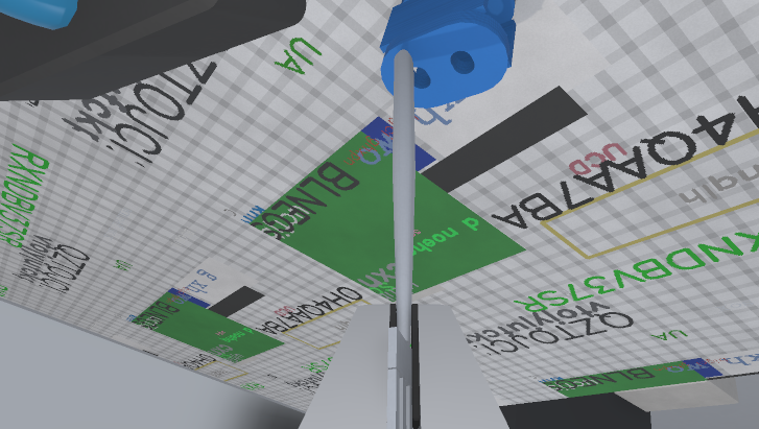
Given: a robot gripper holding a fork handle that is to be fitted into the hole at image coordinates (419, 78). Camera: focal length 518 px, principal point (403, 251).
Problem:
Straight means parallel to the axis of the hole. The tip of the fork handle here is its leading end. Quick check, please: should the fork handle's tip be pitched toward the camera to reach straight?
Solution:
Yes
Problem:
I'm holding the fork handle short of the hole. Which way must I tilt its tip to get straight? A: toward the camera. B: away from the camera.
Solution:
A
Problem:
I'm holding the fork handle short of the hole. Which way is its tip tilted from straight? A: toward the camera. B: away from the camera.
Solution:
B
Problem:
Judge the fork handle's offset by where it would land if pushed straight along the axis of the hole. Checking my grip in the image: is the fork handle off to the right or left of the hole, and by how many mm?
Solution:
Left, 8.0 mm
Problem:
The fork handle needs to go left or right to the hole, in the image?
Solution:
Right
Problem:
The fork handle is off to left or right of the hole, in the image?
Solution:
Left
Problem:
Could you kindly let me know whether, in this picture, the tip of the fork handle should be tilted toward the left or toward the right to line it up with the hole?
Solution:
The tip should be tilted toward the right.
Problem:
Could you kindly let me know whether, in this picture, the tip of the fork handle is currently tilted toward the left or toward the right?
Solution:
The tip is tilted toward the left.
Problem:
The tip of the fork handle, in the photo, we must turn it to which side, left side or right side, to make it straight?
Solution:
right
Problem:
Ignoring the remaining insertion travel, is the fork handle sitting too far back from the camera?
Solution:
No.
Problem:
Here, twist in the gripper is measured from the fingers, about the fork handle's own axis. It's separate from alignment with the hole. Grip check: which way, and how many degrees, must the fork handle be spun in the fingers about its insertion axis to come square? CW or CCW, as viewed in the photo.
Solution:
CW 17°
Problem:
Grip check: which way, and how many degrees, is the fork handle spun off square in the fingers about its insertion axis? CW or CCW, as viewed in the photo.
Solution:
CCW 17°
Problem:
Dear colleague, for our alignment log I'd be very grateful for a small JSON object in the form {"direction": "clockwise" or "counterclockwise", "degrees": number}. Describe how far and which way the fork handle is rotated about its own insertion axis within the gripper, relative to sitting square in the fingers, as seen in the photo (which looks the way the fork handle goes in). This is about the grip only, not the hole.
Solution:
{"direction": "counterclockwise", "degrees": 17}
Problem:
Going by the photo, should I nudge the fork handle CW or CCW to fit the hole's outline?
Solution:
Nudge it 13° CCW.
